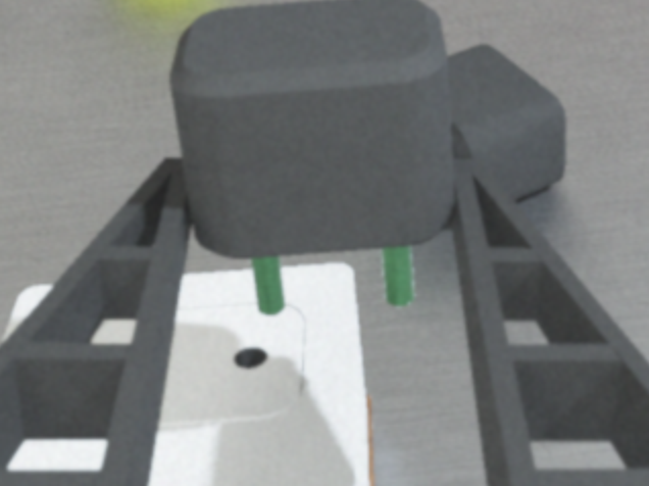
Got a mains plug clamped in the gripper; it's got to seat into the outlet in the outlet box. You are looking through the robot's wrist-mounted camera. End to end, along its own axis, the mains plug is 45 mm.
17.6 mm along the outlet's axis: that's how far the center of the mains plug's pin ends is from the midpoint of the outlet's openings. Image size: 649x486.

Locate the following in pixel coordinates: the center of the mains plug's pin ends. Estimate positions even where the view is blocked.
(336, 304)
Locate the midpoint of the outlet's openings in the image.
(192, 361)
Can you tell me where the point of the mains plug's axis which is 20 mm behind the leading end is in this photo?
(323, 190)
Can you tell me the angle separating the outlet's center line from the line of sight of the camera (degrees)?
52°
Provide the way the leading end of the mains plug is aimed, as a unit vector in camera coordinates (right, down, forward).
[0.08, 0.91, 0.42]
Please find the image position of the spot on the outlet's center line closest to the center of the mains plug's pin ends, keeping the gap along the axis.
(177, 271)
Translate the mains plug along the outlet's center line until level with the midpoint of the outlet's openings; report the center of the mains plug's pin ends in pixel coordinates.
(346, 398)
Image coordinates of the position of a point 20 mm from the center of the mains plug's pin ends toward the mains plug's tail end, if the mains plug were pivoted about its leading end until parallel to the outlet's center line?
(323, 188)
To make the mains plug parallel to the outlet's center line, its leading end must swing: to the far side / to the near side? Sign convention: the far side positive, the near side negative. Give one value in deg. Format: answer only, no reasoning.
-1
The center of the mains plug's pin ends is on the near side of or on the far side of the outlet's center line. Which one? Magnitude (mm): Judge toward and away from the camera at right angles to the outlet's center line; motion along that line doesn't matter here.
near side, 14.9 mm
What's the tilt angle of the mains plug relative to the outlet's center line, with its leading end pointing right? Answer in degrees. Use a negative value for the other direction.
0
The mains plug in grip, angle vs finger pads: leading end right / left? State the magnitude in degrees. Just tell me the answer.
right, 6°
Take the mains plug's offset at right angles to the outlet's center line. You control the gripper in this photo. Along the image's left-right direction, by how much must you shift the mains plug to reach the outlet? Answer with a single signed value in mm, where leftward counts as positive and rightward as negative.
+23.0 mm
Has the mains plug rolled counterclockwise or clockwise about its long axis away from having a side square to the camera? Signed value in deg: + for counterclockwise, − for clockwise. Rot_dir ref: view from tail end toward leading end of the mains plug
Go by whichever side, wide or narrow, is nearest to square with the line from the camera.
-4
